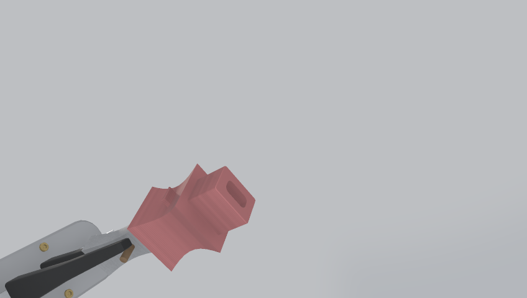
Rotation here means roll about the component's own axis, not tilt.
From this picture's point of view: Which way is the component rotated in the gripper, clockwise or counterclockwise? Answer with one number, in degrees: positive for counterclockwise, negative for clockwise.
+23
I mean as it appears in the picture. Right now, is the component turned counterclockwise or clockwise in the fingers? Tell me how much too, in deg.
Counterclockwise, 23 degrees
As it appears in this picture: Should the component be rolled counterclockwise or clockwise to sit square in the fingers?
Clockwise
